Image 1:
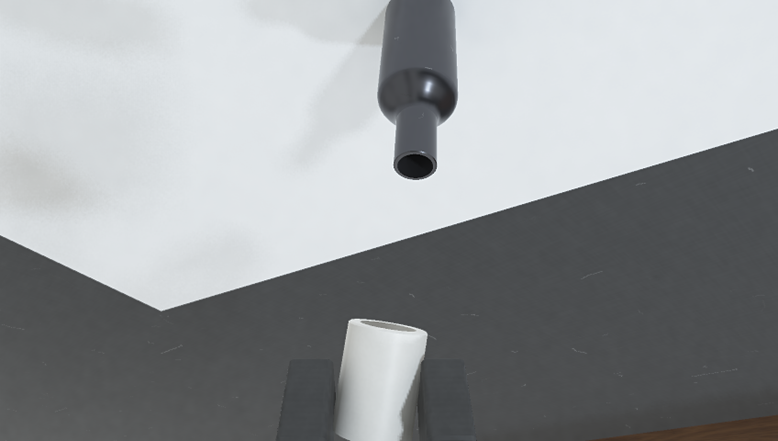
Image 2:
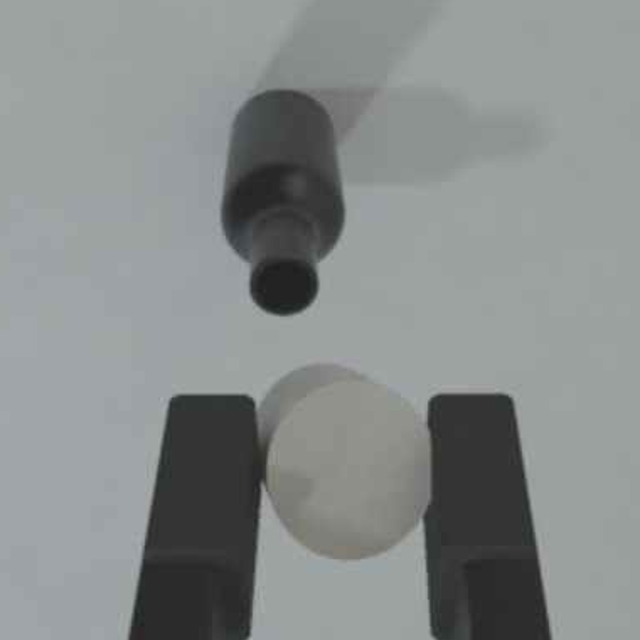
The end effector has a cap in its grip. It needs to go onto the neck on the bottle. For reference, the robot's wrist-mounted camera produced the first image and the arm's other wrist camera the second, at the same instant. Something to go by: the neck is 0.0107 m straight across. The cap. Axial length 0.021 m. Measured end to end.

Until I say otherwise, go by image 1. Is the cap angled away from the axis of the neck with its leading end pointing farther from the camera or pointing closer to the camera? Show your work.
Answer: If it were straight, the cap would be seen about 66° from end-on
It's seen about 96° from end-on
Its tail end leans 96 - 66 = 30° farther from the camera, so its leading end points closer to the camera
Answer: Closer
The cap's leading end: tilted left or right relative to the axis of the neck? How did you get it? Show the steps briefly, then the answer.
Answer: Leading end at x=388, y=326
20 mm back along its center line: x=372, y=427
If it were straight, that would be at x=382, y=429
The difference has a component of 11.5 px left
At about 5.27 px/mm, that's 11.5 / 5.27 = 2.2 mm
Its tail end leans asin(2.2 / 20) = 6° that way, so its leading end points right
Answer: Right
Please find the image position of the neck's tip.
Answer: x=415, y=166
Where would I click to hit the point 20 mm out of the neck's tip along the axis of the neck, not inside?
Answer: x=412, y=234
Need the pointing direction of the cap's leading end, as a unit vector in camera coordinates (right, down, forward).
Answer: [0.16, -0.98, 0.11]
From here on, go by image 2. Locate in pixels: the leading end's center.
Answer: x=322, y=435
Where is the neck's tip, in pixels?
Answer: x=284, y=286
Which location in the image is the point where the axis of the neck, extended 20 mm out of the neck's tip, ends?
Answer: x=284, y=361
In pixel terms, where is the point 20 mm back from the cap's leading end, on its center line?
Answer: x=351, y=467
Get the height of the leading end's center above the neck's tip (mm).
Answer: 40.3 mm
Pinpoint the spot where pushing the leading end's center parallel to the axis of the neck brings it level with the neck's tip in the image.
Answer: x=311, y=265
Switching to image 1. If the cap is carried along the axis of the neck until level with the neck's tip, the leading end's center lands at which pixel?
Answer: x=397, y=174
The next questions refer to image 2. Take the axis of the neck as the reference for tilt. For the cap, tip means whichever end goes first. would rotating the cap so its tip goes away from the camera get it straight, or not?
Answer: no
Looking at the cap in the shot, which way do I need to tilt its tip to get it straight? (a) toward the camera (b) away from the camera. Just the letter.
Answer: a
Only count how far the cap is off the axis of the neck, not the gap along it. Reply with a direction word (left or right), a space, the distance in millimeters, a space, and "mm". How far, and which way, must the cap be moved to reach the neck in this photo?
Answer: left 4.3 mm
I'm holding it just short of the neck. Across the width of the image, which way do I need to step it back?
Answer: To the left.
